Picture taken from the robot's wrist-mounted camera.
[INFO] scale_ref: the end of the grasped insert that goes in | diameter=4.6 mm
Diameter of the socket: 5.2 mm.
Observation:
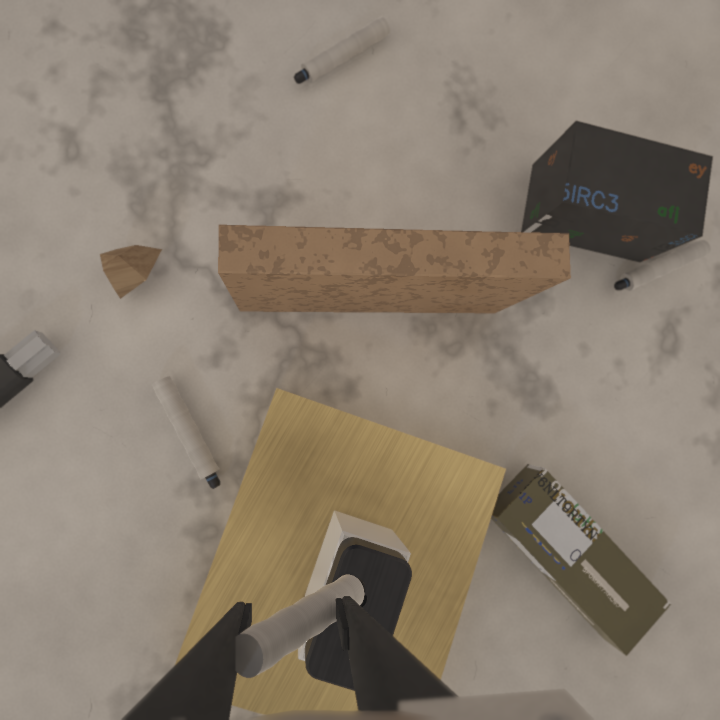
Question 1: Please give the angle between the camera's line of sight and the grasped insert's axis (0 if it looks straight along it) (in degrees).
30°
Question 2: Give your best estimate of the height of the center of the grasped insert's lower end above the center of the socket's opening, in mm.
22 mm
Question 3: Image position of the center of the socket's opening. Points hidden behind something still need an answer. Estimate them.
(358, 599)
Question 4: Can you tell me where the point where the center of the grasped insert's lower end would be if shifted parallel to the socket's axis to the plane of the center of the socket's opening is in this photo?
(350, 562)
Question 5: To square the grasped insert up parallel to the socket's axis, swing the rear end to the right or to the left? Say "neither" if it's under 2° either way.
right
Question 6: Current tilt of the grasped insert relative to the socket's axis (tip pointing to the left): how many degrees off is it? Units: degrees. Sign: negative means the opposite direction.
-30
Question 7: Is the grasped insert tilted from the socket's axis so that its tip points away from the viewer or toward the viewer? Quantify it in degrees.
away, 14°
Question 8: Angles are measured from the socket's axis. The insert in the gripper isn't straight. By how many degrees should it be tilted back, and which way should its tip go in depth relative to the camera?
14°, tip toward the camera
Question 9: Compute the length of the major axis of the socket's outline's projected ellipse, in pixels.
18 px
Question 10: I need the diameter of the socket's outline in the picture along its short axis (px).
17 px
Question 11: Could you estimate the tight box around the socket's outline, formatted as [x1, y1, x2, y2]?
[349, 590, 366, 608]
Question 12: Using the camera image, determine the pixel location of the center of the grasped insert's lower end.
(359, 585)
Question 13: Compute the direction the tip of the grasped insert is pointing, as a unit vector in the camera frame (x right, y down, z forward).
[0.43, 0.10, 0.90]
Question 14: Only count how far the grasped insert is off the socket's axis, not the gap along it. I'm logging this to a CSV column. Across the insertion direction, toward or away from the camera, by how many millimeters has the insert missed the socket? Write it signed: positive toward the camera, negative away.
11
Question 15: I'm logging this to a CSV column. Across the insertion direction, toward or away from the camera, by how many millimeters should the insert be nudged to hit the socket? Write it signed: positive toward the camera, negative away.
-11
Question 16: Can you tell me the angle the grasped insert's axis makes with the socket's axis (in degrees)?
32°
